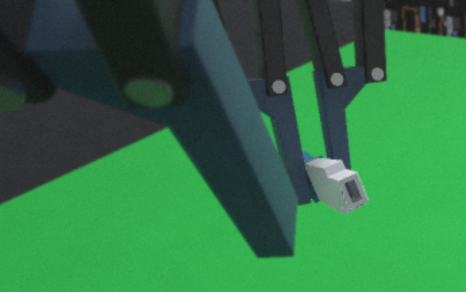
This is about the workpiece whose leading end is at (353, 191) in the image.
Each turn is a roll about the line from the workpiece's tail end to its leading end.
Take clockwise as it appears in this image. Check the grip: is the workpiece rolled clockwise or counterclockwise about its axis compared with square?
Counterclockwise

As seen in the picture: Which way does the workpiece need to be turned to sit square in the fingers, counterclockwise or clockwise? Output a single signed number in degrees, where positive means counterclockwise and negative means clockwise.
-14

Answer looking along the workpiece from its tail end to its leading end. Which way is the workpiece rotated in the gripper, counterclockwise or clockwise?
Clockwise

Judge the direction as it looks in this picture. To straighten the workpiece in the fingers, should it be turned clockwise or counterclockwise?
Clockwise
